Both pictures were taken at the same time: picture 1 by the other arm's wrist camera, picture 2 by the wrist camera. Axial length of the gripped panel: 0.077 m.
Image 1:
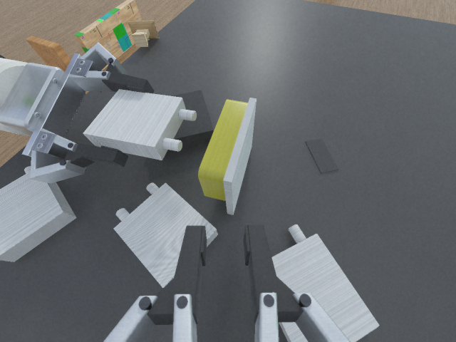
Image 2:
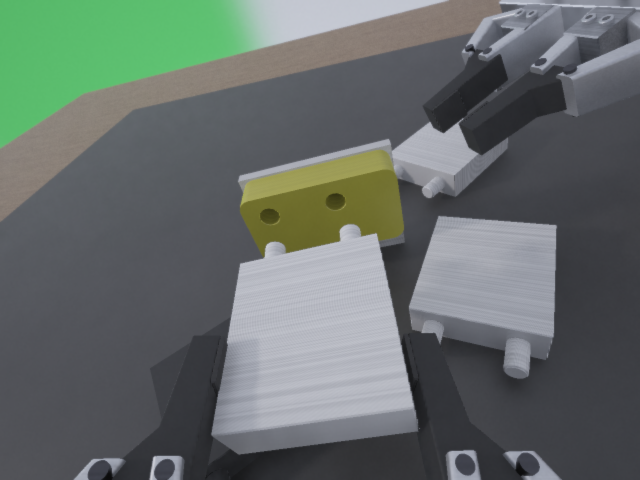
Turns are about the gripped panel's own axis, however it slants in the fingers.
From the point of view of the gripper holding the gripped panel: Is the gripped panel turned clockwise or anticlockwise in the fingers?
anticlockwise

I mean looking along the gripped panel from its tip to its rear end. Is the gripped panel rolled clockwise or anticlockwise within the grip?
clockwise

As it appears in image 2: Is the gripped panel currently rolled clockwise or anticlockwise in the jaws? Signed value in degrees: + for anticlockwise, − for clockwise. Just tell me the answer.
16.1
